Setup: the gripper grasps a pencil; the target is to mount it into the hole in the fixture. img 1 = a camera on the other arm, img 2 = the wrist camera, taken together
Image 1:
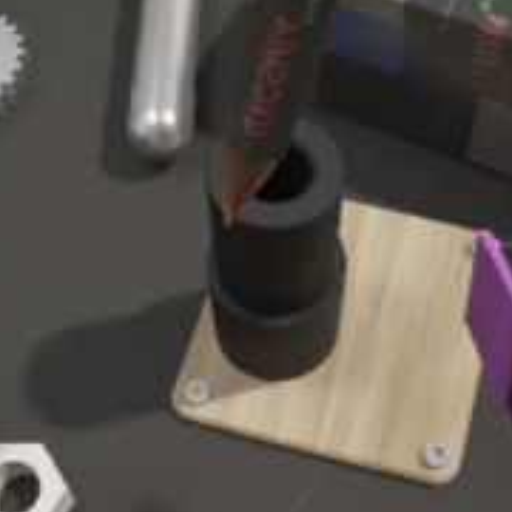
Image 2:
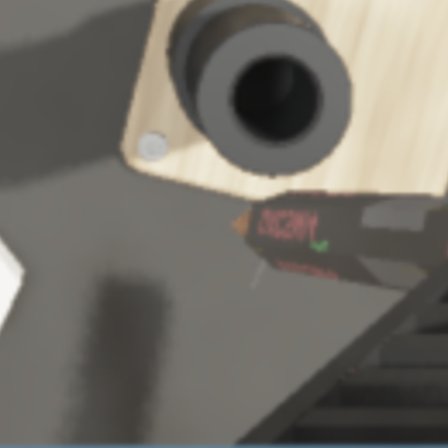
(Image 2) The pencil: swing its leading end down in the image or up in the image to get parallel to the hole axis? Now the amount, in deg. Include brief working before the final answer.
Leading end at (236, 224)
50 mm back along its center line: (380, 238)
If it were straight, that would be at (274, 324)
The difference has a component of 72.9 px up in the image
At about 8.46 px/mm, that's 72.9 / 8.46 = 8.6 mm
Its back end leans asin(8.6 / 50) = 10° that way, so its leading end points down in the image
Answer: up, 10 degrees
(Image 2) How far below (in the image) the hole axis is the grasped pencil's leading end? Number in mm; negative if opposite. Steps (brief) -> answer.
Leading end at (236, 224), hole at (276, 101)
Gap along the axis ≈ 9.4 mm
Pushed straight in, it lands at (231, 210)
Its miss has a component of 107.5 px down in the image
Scale that way ≈ 6.55 px/mm
Offset = 107.5 / 6.55 = 16.4 mm
Answer: +16.4
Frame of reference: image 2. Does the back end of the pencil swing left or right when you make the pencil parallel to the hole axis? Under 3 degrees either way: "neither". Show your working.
Leading end at (236, 224)
50 mm back along its center line: (380, 238)
If it were straight, that would be at (274, 324)
The difference has a component of 110.2 px right
At about 8.74 px/mm, that's 110.2 / 8.74 = 12.6 mm
Its back end leans asin(12.6 / 50) = 15° that way, so its leading end points left
Answer: left
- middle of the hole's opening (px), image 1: (274, 168)
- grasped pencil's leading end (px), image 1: (228, 223)
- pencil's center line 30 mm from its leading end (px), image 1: (275, 71)
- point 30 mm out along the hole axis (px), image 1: (272, 48)
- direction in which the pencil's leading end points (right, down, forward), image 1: [-0.18, 0.65, 0.74]
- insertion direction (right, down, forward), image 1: [0.08, 0.52, 0.85]
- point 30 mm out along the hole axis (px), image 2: (302, 134)
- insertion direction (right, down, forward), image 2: [-0.22, -0.26, 0.94]
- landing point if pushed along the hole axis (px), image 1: (231, 254)
